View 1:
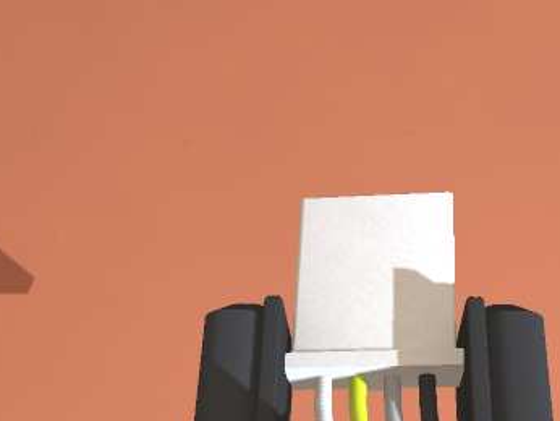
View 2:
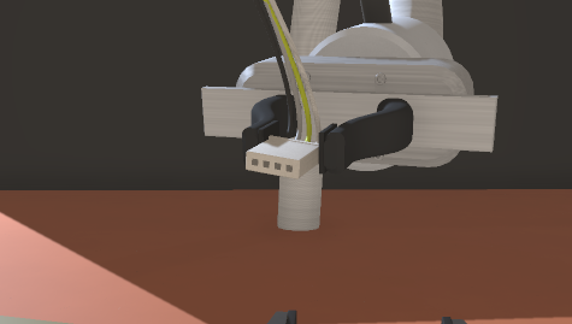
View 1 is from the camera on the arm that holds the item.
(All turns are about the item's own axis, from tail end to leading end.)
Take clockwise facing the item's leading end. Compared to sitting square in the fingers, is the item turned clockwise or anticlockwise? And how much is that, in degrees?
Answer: 6° clockwise

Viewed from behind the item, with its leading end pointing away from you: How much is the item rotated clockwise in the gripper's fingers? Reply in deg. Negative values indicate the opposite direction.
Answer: -6

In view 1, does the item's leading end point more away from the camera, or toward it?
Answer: away

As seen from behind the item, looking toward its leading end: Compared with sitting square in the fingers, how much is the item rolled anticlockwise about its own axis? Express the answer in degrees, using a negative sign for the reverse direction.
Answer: +6

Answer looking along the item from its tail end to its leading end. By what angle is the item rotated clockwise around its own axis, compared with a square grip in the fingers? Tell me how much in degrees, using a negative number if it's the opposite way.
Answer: -6
